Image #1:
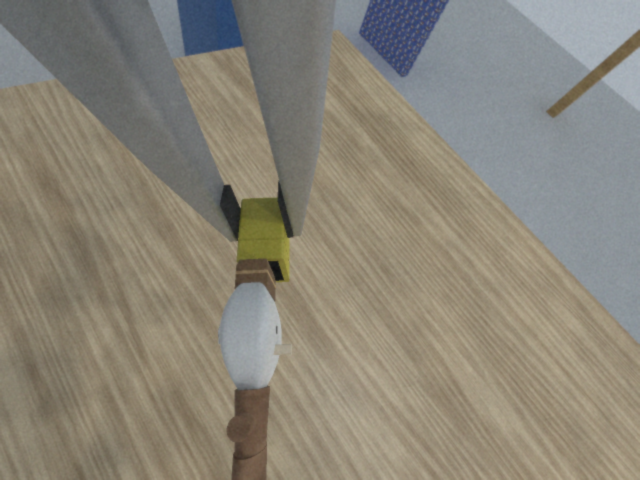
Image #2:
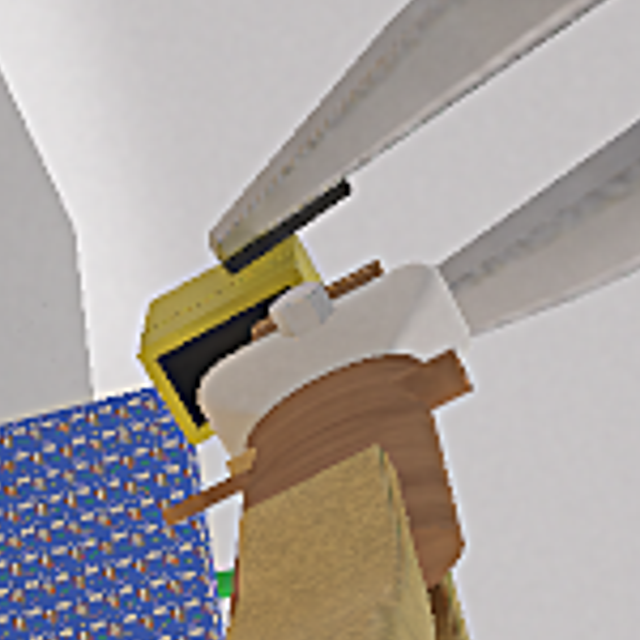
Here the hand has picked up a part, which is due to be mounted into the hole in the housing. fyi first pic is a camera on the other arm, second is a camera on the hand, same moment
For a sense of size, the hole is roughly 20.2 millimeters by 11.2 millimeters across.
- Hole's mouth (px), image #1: [265, 272]
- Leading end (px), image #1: [258, 267]
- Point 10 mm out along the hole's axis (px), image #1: [264, 299]
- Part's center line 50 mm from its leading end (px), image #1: [250, 464]
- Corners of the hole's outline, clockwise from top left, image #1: [243, 262], [278, 260], [284, 280], [255, 281]
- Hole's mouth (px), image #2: [242, 358]
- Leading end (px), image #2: [330, 317]
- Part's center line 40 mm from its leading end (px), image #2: [335, 431]
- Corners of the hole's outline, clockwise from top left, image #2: [154, 358], [289, 285], [330, 358], [197, 428]
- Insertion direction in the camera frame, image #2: [0.00, -0.43, 0.90]
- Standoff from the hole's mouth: 3.2 mm
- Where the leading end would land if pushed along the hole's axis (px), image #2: [329, 310]
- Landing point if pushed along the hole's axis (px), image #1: [258, 257]

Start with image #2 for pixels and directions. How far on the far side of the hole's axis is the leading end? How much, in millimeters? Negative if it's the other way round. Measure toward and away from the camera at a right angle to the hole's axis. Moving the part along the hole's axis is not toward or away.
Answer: -5.5

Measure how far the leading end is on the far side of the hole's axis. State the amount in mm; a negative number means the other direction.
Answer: -5.5

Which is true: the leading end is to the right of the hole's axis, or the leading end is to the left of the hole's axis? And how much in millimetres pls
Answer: Right, 11.8 mm

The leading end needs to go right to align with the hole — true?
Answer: No

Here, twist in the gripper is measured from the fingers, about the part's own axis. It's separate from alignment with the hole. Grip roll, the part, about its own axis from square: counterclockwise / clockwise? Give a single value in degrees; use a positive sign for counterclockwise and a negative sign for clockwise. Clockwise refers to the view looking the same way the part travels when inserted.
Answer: 0
